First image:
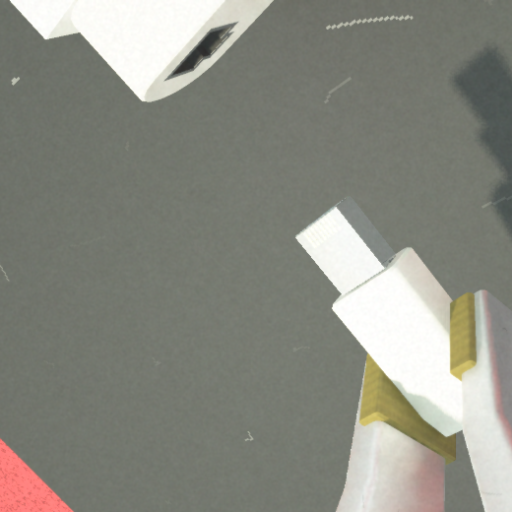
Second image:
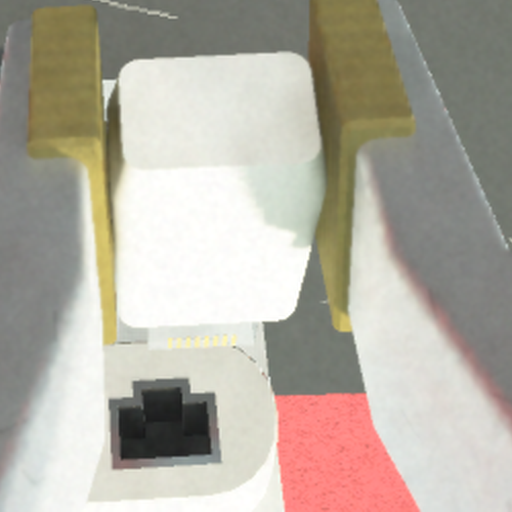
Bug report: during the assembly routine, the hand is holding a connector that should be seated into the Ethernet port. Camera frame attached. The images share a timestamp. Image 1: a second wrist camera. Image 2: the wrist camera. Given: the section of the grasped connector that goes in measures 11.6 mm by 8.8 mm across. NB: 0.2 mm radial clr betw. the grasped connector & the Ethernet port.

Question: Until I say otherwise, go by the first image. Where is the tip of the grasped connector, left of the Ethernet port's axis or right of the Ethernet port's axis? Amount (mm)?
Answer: 3 mm left
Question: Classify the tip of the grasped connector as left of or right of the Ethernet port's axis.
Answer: Left
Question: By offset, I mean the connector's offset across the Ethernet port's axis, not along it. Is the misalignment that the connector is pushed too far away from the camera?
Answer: Yes
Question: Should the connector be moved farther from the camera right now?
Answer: No
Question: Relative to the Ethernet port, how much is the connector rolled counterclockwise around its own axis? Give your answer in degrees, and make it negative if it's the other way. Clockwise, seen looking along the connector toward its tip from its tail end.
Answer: 0
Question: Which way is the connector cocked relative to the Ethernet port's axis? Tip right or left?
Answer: Right
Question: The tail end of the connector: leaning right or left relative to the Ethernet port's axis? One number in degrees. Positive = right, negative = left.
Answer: -2
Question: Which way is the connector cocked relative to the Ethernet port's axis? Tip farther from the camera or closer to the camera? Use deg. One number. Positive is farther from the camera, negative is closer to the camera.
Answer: 1
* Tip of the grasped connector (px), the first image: [322, 215]
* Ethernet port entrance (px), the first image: [201, 51]
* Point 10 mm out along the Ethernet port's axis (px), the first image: [240, 96]
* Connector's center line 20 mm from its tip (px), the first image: [385, 295]
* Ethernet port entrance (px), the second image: [164, 430]
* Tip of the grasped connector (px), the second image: [198, 318]
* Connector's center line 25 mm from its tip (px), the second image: [206, 233]
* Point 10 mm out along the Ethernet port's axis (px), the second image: [163, 407]
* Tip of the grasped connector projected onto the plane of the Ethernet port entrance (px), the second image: [197, 416]
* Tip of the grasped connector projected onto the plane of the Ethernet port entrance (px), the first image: [191, 65]
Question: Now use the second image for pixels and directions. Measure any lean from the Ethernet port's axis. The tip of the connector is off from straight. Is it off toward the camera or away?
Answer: away
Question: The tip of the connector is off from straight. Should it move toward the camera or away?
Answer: toward
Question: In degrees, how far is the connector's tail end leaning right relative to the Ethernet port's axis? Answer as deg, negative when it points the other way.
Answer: 1
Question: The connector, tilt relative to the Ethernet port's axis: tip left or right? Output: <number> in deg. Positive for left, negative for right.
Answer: 1
